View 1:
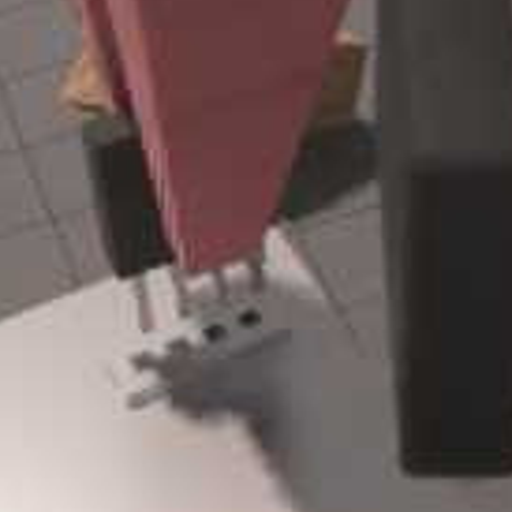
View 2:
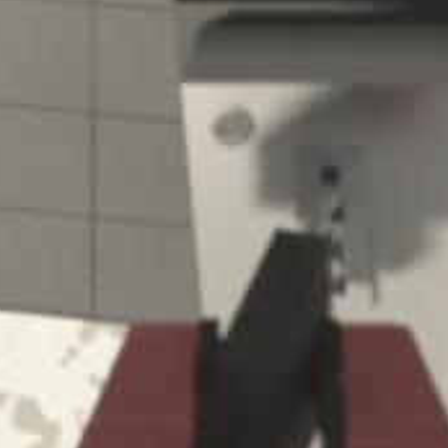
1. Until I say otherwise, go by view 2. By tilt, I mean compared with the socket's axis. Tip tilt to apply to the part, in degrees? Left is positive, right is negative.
+11°

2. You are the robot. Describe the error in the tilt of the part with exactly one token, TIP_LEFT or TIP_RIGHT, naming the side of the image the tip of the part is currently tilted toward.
TIP_RIGHT

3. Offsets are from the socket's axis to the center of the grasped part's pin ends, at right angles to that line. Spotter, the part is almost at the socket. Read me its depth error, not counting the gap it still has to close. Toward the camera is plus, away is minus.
+1 mm

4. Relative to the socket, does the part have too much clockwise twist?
Yes.
